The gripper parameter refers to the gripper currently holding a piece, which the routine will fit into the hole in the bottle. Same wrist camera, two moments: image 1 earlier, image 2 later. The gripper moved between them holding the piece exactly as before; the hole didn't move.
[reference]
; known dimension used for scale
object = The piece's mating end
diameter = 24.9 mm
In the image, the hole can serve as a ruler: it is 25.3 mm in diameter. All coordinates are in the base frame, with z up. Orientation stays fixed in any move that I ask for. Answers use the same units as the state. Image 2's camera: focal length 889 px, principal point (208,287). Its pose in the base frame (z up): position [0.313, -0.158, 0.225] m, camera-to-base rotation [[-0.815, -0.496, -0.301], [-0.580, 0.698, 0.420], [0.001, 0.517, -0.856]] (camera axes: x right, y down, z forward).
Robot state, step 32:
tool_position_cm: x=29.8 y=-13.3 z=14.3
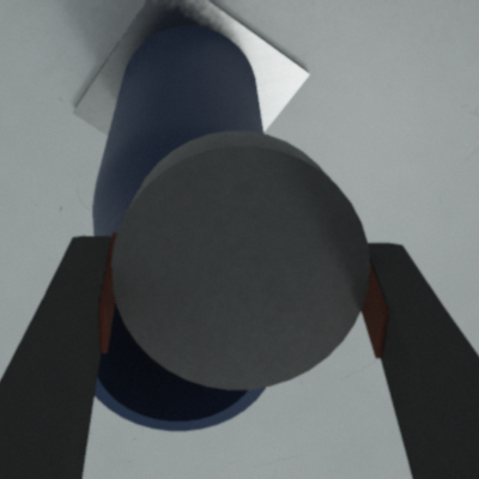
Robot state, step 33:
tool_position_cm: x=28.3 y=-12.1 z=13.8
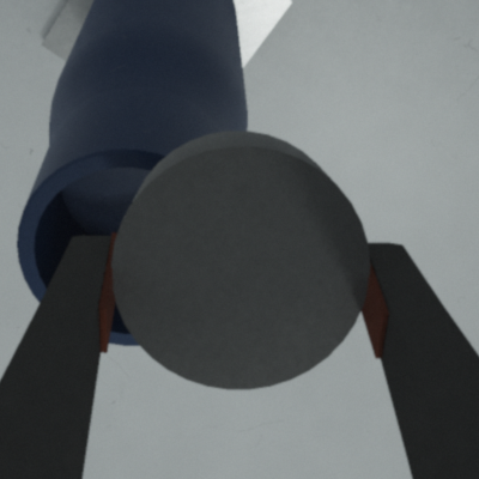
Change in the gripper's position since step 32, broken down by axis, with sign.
x=-1.5 y=1.2 z=-0.5
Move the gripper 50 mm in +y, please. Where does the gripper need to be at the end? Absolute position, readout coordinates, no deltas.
x=28.3 y=-7.1 z=13.8
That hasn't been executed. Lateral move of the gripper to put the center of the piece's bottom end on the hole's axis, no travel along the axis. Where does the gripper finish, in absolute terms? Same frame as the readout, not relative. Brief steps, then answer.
Now at x=28.3 y=-12.1 z=13.8
Move by x=0.7 y=1.4 z=0.0
x: 28.3 + 0.7 = 29.0
y: -12.1 + 1.4 = -10.7
z: 13.8 + 0.0 = 13.8
Answer: x=29.0 y=-10.7 z=13.8
